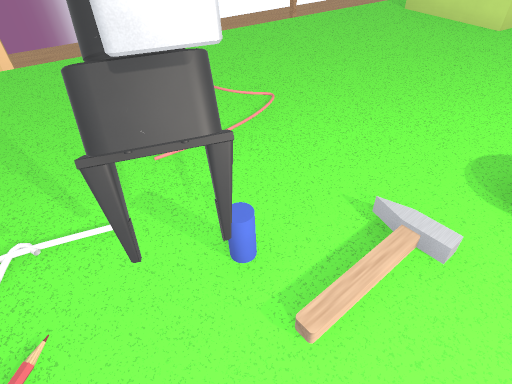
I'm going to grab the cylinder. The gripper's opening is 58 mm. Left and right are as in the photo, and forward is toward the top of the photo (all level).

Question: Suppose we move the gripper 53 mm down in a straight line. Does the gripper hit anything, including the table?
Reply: No.
